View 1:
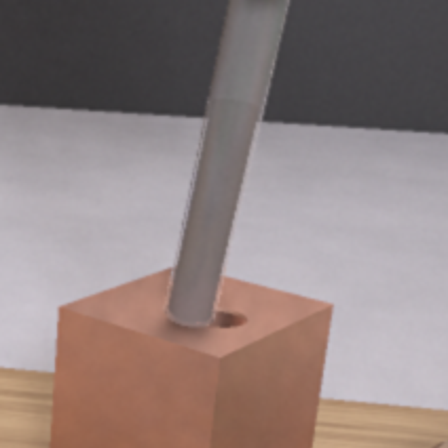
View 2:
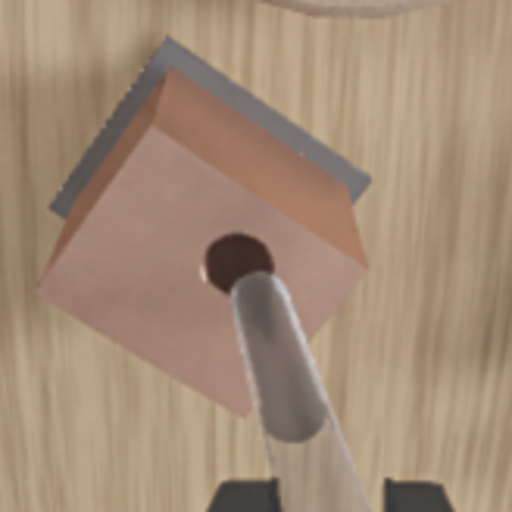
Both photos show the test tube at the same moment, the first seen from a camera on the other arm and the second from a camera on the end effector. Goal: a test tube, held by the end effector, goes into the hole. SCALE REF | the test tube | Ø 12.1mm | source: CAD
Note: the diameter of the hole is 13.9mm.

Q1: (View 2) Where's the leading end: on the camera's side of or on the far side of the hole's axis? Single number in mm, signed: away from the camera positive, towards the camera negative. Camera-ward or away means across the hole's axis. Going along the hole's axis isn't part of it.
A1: +6.7
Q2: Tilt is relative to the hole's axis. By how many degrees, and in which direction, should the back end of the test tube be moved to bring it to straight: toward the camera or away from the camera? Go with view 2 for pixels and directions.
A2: 5°, away from the camera
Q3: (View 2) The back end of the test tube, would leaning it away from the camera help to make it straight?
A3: Yes
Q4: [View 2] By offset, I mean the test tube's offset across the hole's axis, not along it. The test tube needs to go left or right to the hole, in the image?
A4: Left
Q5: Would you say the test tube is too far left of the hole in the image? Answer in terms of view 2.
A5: No
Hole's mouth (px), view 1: [215, 316]
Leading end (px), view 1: [188, 317]
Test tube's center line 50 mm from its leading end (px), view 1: [232, 116]
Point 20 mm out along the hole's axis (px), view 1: [223, 238]
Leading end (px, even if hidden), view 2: [258, 297]
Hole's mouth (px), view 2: [237, 266]
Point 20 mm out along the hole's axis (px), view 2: [236, 311]
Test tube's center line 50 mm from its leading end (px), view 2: [292, 408]
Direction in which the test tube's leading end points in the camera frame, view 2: [-0.17, -0.19, 0.97]
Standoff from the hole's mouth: 0.9 mm
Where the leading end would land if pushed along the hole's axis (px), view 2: [258, 295]
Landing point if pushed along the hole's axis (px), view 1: [187, 320]
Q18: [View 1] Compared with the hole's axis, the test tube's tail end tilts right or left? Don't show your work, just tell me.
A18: Right
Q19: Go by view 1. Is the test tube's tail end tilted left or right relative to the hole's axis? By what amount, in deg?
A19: Right, 6 deg
